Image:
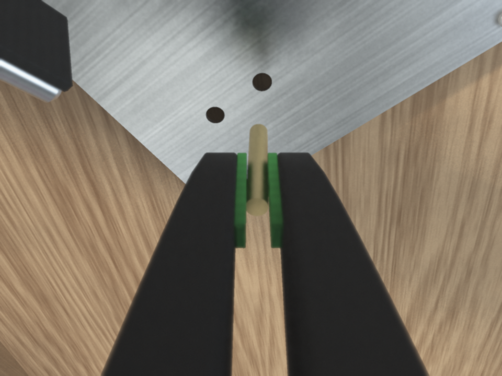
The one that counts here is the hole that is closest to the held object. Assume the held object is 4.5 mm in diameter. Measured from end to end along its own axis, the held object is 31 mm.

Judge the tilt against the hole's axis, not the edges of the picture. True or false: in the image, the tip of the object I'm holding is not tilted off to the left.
True
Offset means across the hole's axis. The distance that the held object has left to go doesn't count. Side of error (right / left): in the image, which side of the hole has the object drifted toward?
Left
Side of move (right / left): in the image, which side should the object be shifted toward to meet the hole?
Right
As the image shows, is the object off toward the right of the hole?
No
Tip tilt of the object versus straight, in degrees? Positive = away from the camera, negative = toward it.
+3°
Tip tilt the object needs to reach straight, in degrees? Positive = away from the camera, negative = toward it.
-3°
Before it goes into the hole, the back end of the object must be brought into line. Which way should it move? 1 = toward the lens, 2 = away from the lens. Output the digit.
2
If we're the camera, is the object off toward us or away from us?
away from us
